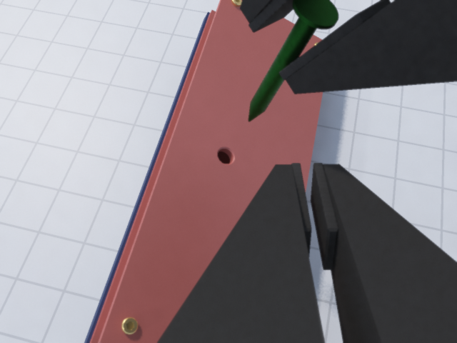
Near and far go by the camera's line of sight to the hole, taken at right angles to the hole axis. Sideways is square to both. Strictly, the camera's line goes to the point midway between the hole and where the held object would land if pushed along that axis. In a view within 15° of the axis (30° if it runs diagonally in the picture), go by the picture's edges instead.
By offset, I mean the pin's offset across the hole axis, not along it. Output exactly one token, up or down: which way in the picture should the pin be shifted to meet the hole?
down
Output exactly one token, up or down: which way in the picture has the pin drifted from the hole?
up
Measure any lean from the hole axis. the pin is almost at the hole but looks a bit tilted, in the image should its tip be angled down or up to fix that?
its tip should be angled up.
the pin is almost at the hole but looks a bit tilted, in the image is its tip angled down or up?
its tip is angled down.
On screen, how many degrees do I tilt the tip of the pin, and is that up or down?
9°, up
